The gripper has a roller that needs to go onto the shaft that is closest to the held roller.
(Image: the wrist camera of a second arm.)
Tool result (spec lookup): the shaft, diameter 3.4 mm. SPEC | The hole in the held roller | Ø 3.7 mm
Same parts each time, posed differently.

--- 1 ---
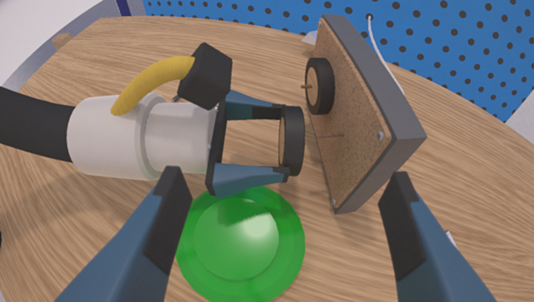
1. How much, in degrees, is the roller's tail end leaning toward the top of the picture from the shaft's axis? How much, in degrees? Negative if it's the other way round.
6
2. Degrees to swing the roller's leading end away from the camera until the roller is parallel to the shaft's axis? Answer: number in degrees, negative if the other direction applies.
2
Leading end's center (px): (298, 141)
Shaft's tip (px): (315, 136)
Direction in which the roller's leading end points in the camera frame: [1.00, 0.03, 0.04]

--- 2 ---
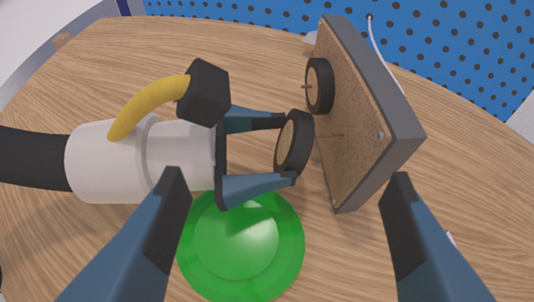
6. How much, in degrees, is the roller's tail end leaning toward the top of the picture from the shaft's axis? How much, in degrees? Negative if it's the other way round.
19
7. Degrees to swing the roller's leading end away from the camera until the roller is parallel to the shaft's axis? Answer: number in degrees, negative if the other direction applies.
-7
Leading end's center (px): (300, 146)
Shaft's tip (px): (315, 136)
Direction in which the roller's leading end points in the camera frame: [0.95, 0.24, 0.19]

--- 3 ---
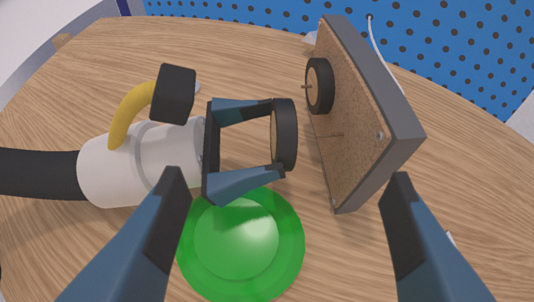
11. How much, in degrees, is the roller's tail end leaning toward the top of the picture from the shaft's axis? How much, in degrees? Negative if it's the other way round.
4
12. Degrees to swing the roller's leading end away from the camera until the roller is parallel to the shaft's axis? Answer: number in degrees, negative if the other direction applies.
-1
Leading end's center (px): (290, 134)
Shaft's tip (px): (315, 136)
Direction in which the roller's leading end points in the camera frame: [1.00, -0.02, 0.08]

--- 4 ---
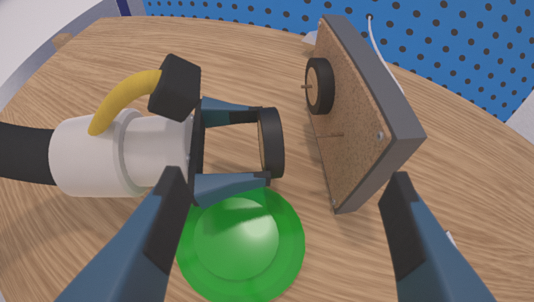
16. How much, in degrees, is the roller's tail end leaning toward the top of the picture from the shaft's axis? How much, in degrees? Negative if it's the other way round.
-1
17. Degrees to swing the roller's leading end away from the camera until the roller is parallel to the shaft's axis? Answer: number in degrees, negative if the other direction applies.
-2
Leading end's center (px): (278, 142)
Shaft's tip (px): (315, 136)
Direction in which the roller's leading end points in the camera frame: [0.99, -0.10, 0.10]

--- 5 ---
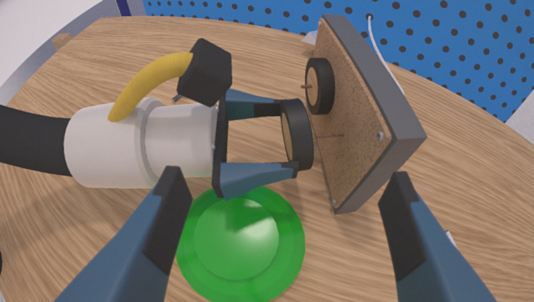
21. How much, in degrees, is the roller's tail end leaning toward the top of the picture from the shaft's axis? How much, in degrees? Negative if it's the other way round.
-5
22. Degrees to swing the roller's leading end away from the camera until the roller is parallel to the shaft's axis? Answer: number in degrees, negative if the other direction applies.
1
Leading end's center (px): (303, 133)
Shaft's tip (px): (315, 136)
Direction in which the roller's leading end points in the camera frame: [0.98, -0.17, 0.03]
